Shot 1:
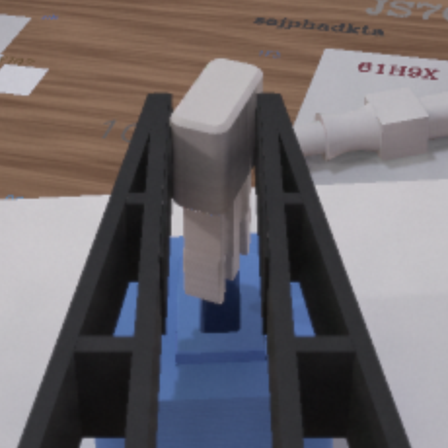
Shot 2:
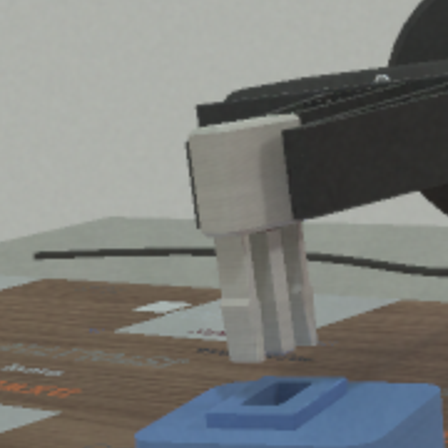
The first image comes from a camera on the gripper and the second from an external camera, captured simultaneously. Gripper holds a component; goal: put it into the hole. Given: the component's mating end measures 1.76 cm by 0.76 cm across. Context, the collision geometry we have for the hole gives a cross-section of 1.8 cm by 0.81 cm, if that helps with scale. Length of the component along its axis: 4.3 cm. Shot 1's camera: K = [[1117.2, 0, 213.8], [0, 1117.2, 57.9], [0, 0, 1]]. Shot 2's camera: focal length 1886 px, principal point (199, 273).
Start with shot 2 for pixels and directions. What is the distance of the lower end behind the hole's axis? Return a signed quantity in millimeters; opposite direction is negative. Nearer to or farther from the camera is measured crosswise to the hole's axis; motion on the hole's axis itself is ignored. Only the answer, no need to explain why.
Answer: 0.2

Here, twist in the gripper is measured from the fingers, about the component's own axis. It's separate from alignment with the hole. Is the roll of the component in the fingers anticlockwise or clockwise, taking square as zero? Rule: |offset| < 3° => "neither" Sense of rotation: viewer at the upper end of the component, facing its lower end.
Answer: Clockwise

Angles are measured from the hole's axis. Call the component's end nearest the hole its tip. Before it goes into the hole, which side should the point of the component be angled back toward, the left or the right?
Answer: It should be angled back toward the left.

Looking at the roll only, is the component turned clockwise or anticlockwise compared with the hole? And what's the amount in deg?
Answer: 21° clockwise

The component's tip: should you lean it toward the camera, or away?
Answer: away

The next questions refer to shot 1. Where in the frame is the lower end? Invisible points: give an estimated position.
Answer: (217, 271)

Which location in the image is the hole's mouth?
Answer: (219, 299)

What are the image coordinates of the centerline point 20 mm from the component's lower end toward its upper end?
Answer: (217, 192)

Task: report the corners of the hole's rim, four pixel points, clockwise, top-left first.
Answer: (200, 269), (239, 267), (241, 332), (199, 333)

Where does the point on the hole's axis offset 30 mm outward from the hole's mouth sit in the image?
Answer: (210, 180)

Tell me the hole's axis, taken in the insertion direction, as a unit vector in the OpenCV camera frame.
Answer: [0.06, 0.85, 0.53]

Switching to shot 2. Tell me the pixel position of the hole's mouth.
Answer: (277, 393)

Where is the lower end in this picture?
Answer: (274, 352)

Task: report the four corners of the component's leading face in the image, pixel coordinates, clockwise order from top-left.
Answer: (229, 361), (288, 343), (318, 344), (259, 362)

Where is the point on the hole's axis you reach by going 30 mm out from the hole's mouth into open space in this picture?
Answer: (263, 233)

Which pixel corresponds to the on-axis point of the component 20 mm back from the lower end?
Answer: (260, 246)

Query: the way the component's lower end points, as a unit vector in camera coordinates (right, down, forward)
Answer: [0.13, 0.98, 0.12]

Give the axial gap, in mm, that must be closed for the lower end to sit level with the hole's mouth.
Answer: 7.6 mm

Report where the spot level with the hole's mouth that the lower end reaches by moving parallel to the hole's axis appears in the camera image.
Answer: (277, 393)

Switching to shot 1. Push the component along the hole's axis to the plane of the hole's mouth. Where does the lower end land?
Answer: (219, 300)
